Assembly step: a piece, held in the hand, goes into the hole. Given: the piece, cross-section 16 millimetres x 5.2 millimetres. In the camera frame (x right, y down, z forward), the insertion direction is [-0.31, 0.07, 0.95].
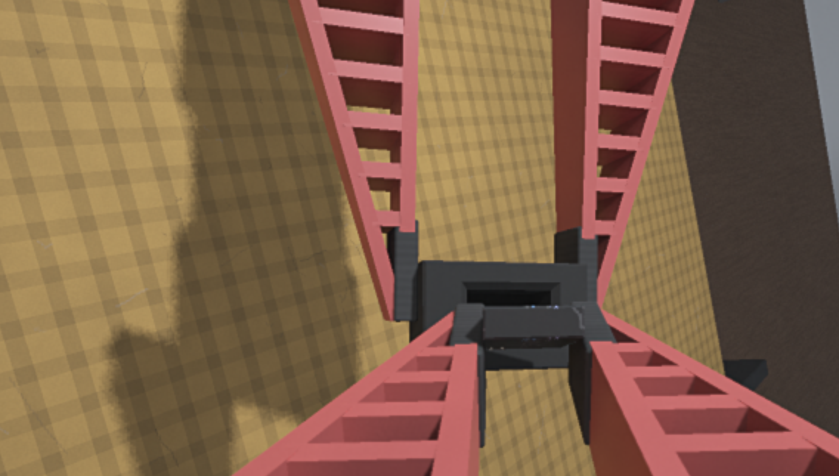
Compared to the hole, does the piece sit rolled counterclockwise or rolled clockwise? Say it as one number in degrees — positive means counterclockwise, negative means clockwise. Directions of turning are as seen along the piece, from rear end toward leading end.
0

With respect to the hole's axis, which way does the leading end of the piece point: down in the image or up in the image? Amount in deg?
4 deg down

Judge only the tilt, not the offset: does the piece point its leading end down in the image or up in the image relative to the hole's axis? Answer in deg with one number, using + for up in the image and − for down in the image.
-4

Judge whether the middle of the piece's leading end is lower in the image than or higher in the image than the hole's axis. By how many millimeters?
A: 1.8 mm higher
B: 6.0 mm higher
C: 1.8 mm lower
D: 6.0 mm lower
D

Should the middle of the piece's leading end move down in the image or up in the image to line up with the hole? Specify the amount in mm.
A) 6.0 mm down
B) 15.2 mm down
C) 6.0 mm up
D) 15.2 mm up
C

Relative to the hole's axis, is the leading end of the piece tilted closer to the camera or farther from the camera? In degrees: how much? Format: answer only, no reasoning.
16 deg farther

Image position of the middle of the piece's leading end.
[523, 337]

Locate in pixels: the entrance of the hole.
[512, 310]

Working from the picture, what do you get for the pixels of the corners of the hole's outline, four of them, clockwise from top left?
[468, 289], [553, 289], [554, 331], [469, 332]

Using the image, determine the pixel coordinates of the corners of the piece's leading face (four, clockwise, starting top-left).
[486, 325], [559, 324], [559, 348], [486, 349]

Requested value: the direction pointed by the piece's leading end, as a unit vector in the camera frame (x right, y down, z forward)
[-0.03, 0.13, 0.99]

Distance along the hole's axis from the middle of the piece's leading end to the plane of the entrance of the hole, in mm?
7.5 mm

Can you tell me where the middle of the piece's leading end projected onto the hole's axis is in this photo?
[522, 309]

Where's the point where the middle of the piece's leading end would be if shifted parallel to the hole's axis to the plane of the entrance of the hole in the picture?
[512, 336]

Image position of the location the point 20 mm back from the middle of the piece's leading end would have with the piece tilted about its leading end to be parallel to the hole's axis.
[556, 337]
